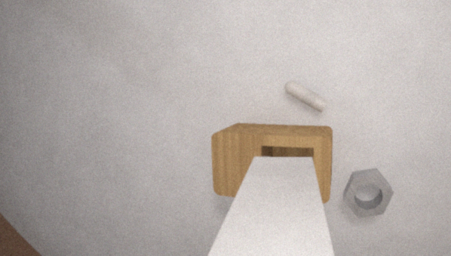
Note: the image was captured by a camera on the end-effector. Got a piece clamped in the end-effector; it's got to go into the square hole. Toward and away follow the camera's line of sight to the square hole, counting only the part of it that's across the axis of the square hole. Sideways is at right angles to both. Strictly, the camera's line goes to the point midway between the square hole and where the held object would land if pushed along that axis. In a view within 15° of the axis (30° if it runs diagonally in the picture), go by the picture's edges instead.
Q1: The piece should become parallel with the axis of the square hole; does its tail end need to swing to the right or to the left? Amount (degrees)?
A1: 8 degrees left

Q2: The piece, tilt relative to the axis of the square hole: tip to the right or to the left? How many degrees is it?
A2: 8 degrees left

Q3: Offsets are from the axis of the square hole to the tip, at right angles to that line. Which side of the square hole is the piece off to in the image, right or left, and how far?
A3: Right, 1.5 mm

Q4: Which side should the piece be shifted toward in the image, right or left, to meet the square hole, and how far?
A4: Left, 1.5 mm

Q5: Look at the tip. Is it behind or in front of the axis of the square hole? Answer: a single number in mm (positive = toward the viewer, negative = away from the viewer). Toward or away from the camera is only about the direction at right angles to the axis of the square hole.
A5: 5.2

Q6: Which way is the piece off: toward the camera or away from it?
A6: Toward the camera, 5.2 mm.

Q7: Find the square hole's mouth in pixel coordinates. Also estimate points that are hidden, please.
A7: [287, 172]

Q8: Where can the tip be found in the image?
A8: [283, 183]

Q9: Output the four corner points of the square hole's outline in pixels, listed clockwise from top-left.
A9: [261, 145], [313, 147], [312, 197], [262, 194]

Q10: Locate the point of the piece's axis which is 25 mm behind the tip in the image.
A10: [281, 198]

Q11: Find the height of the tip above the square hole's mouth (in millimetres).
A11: 37.3

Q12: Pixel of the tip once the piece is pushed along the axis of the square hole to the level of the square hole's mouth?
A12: [292, 167]

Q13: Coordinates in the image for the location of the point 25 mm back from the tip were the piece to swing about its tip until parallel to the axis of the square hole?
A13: [275, 198]
